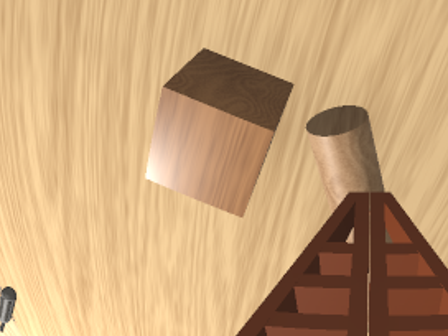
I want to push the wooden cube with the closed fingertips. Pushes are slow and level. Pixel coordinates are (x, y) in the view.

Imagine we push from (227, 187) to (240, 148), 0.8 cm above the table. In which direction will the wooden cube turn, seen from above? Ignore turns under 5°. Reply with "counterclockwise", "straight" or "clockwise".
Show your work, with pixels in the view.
In the view, it goes mostly up.
The center of mass is at (220, 129). Projected to the push's height, it's at (229, 114).
The push's line passes right of the center of mass.
Pushing up, right of the center of mass, turns it counterclockwise.
Answer: counterclockwise
